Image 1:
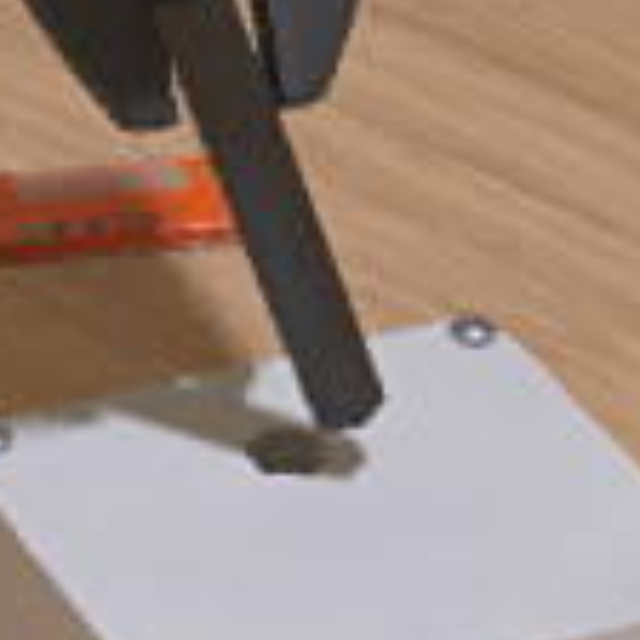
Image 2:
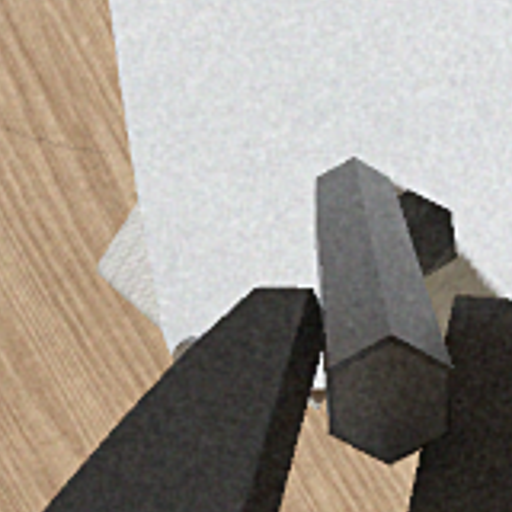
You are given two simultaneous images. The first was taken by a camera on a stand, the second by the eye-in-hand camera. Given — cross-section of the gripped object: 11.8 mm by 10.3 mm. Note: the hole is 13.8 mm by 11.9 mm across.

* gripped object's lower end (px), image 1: (348, 406)
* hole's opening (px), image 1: (289, 451)
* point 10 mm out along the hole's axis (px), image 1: (290, 388)
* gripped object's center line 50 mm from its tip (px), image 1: (234, 114)
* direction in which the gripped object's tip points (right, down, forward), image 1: [0.26, 0.57, 0.78]
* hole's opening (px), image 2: (414, 235)
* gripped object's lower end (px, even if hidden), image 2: (352, 199)
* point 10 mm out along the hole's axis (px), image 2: (394, 257)
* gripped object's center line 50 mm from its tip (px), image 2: (374, 318)
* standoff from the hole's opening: 11 mm
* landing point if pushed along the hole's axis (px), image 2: (377, 178)
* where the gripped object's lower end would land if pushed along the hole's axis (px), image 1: (345, 476)
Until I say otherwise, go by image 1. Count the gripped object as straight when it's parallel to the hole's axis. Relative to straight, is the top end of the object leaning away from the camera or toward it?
It leans 10 degrees toward the camera.
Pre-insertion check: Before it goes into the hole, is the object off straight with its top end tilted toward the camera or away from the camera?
Its top end is tilted 10° toward the camera.
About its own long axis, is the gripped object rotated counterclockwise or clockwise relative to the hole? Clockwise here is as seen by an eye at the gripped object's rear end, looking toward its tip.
clockwise
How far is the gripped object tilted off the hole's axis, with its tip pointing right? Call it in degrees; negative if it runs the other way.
19
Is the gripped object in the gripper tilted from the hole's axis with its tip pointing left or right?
right
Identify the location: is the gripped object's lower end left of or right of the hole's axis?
right
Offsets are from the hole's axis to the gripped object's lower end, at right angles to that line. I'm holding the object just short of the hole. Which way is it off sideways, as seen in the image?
Right.
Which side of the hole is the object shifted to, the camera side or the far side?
The camera side, 6 mm.
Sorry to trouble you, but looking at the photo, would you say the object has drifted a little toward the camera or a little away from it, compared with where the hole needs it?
toward
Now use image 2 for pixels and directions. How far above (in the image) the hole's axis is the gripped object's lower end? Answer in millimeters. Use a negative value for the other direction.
8
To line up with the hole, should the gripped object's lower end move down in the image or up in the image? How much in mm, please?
down, 8 mm
